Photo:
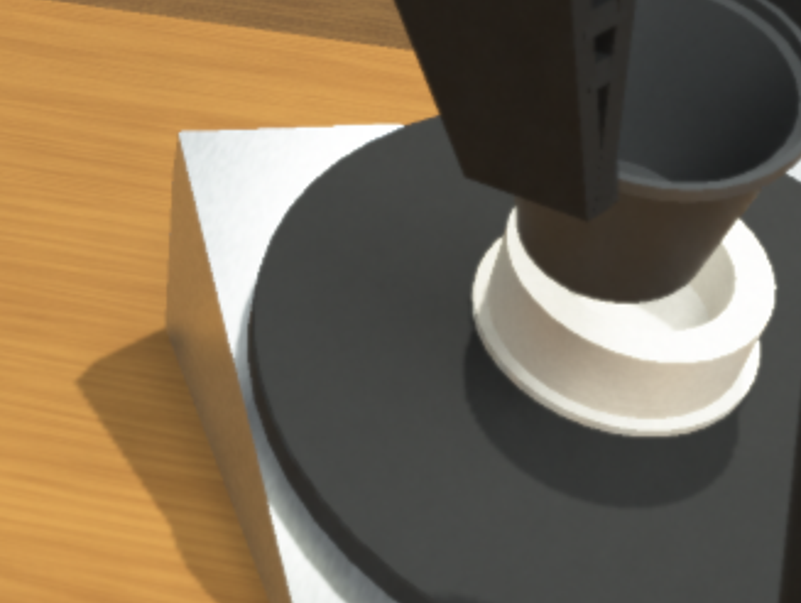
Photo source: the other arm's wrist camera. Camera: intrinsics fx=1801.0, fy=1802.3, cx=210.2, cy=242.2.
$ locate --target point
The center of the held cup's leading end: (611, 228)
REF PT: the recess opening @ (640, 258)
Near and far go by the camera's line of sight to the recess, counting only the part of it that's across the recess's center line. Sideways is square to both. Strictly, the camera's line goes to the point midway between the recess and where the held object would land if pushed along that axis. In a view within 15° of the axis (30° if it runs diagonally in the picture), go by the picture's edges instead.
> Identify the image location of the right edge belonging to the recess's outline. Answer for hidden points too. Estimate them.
(734, 295)

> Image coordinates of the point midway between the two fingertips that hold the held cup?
(657, 119)

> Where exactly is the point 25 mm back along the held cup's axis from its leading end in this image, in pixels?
(653, 90)

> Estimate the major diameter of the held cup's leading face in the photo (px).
194 px

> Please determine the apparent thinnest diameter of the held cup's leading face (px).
141 px

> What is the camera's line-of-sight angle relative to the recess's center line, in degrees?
48°

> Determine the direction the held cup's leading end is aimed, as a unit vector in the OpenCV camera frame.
[-0.02, 0.64, 0.77]

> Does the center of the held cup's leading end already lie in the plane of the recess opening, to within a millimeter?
No

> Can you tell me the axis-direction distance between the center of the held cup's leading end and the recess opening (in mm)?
24 mm

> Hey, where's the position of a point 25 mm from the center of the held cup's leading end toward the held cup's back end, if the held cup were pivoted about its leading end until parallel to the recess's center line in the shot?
(670, 79)

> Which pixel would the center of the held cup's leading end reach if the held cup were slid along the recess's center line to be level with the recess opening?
(561, 353)

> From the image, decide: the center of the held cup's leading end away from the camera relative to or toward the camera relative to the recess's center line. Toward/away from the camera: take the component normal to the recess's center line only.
Toward

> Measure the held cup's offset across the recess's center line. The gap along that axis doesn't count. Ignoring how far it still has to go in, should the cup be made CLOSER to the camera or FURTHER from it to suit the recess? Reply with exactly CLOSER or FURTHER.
FURTHER

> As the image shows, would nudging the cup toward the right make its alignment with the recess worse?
No

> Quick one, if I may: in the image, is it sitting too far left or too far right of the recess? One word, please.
left

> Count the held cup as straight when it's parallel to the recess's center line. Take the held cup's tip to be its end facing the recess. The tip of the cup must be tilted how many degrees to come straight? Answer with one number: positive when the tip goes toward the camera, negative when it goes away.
+7°

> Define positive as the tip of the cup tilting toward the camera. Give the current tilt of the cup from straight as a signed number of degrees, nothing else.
-7

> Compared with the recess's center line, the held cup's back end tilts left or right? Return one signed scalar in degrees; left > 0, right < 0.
3

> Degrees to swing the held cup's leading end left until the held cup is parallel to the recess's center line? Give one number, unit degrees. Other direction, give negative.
3
